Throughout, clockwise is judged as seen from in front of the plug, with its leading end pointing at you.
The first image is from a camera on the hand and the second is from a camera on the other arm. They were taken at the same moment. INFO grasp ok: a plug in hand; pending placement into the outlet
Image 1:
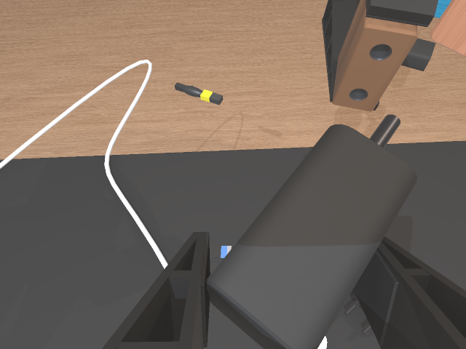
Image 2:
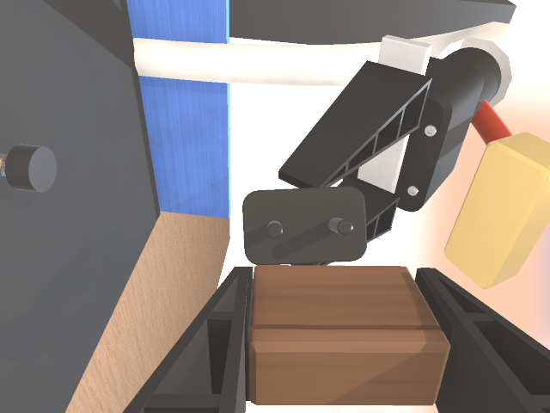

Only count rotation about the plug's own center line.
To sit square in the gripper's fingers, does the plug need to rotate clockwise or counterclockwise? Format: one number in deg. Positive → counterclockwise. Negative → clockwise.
-4
